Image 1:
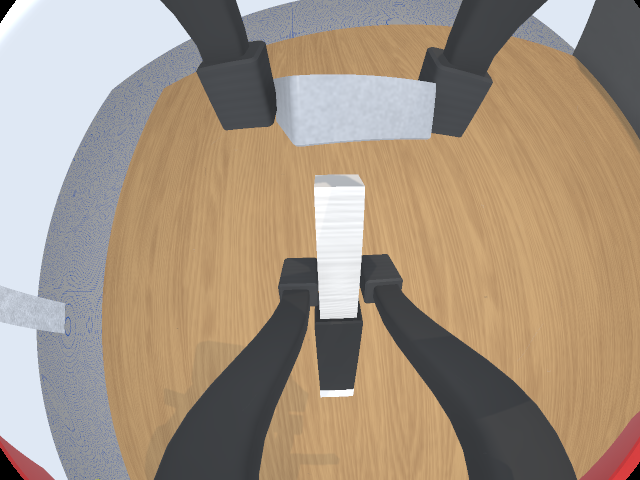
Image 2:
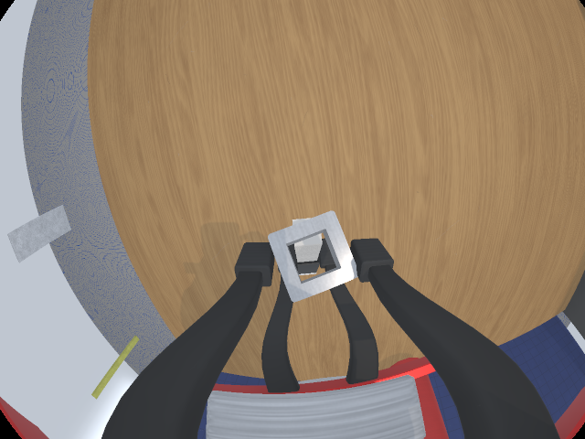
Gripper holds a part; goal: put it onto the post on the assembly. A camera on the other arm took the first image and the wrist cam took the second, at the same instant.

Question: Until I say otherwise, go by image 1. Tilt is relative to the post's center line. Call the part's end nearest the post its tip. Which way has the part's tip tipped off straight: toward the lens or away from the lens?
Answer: Away from the lens, by 9°.
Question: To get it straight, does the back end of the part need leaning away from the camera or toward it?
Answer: Away from the camera
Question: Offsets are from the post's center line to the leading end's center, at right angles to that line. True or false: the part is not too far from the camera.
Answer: True
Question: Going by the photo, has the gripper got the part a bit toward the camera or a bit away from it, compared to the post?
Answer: A bit toward the camera, 13.4 mm.
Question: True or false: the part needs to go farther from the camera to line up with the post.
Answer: True
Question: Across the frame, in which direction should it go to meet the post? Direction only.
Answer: left
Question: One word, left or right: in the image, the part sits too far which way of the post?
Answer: right
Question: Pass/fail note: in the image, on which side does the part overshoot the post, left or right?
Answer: Right
